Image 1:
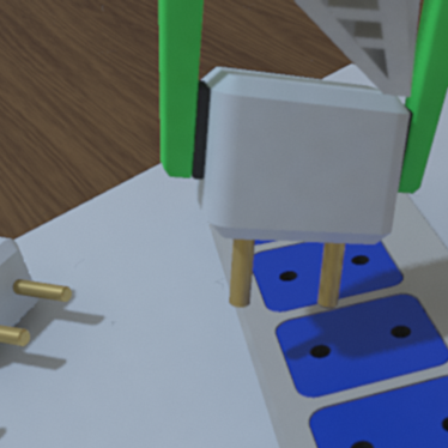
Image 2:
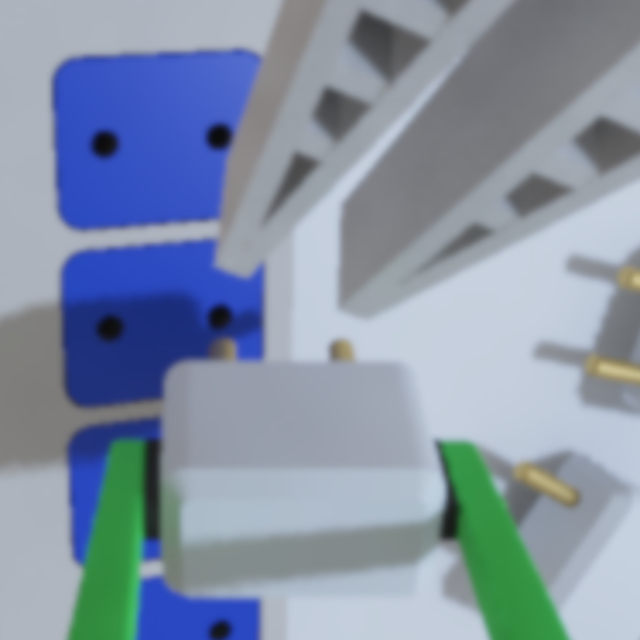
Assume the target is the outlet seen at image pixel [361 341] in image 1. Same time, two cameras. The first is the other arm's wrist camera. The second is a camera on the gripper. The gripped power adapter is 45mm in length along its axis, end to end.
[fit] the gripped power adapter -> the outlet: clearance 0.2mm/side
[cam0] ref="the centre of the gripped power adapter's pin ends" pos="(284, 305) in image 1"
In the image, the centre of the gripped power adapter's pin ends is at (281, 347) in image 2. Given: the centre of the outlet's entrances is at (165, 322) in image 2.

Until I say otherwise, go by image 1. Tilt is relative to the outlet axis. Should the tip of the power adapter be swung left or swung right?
It should be swung right.
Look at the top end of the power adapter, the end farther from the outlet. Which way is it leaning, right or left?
Right
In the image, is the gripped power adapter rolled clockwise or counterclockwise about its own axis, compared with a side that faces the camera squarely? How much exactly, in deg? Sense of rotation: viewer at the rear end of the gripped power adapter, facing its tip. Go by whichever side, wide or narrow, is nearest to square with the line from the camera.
Counterclockwise, 16 degrees
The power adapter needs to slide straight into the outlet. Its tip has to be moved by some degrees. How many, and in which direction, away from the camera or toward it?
17 degrees, away from the camera.
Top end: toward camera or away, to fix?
toward
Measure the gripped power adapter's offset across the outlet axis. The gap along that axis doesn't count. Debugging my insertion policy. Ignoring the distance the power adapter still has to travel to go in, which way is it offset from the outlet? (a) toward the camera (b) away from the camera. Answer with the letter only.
a
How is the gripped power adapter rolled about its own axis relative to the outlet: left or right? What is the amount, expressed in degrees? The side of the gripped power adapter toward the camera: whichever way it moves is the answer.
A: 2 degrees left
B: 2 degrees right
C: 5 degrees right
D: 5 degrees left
B
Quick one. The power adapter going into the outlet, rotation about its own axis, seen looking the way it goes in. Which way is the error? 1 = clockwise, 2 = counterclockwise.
2
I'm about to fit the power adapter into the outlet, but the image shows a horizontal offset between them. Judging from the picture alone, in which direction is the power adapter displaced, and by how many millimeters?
Left, 15.6 mm.
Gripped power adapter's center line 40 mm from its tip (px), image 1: (303, 107)
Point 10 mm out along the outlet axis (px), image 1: (358, 306)
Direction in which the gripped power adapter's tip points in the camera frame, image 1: [-0.14, 0.91, 0.39]
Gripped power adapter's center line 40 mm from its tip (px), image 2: (299, 523)
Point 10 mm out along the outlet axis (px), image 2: (181, 343)
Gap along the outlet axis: 0.0140 m
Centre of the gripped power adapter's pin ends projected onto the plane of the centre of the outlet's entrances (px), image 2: (254, 317)
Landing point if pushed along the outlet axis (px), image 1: (292, 355)
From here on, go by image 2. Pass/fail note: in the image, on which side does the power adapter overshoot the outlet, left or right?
Right
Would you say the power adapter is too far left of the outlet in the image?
No
